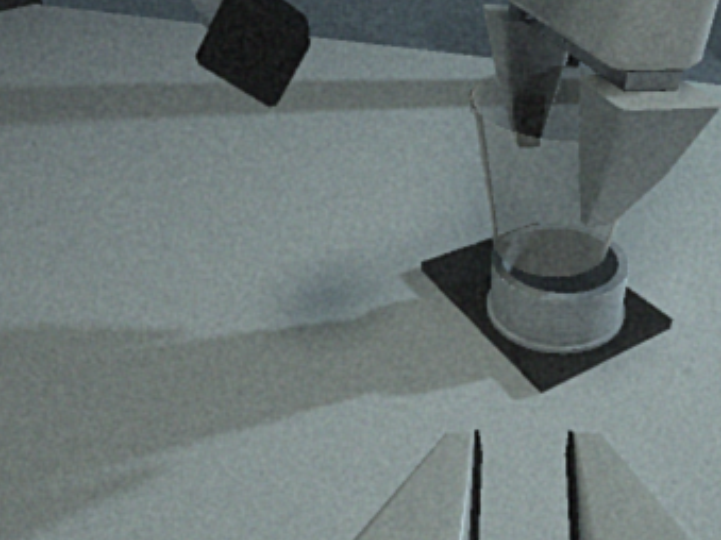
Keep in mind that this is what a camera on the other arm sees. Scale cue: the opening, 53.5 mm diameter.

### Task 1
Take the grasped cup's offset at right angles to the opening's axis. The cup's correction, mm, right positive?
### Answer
5.3 mm
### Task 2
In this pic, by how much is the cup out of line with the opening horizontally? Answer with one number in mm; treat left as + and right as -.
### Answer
+5.3 mm
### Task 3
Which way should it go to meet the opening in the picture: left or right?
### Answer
Right
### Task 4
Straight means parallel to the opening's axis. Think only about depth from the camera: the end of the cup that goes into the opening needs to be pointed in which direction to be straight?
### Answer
Toward the camera
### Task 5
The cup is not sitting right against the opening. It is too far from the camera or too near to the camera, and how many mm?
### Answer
Too near to the camera, by 2.8 mm.
